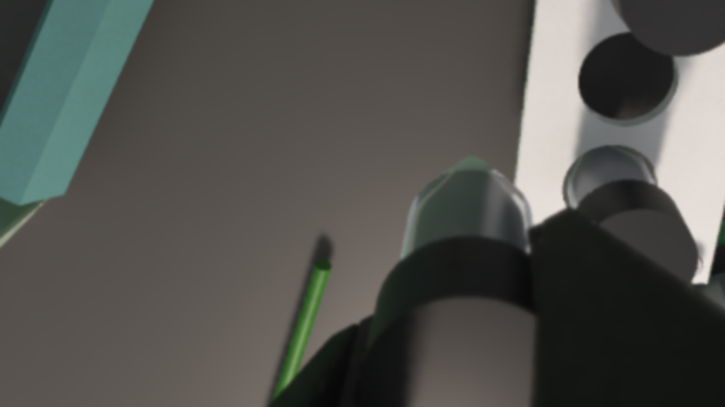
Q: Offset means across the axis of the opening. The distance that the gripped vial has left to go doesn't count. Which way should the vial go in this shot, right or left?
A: It should go right.
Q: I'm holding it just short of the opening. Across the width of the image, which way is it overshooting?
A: To the left.
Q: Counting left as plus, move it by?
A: -32.8 mm
